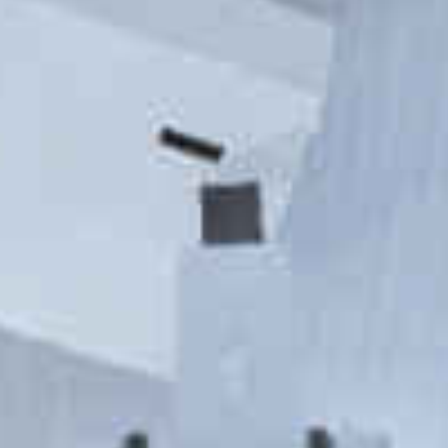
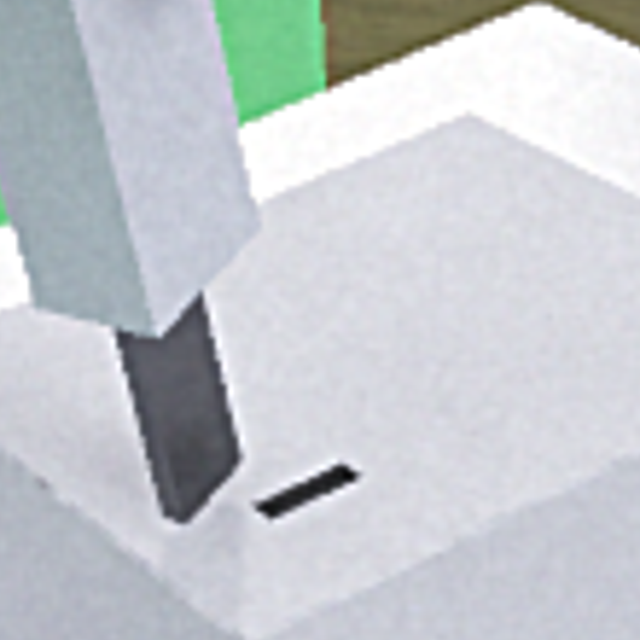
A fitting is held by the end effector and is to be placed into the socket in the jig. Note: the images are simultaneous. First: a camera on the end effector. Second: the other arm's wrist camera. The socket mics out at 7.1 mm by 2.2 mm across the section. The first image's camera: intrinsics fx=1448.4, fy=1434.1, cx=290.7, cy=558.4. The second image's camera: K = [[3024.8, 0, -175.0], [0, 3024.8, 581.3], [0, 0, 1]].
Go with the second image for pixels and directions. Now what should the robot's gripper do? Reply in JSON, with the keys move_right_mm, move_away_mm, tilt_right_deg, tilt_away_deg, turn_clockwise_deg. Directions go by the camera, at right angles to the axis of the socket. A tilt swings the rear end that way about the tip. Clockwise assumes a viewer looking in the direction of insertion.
{"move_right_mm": 6.3, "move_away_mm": 0.5, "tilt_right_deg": 7, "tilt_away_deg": 4, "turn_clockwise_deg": 21}
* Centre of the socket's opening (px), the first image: (191, 145)
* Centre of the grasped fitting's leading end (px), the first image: (230, 189)
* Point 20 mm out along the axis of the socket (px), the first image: (165, 242)
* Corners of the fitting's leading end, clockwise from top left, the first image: (200, 184), (260, 181), (260, 194), (201, 198)
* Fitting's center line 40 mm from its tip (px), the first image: (240, 428)
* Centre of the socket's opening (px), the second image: (307, 491)
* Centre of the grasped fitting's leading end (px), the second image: (203, 491)
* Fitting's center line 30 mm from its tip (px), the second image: (101, 83)
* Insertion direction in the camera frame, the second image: [0.15, 0.80, 0.58]
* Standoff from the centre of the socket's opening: 1 mm
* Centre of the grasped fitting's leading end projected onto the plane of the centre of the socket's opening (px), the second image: (204, 504)
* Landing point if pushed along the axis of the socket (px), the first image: (231, 185)
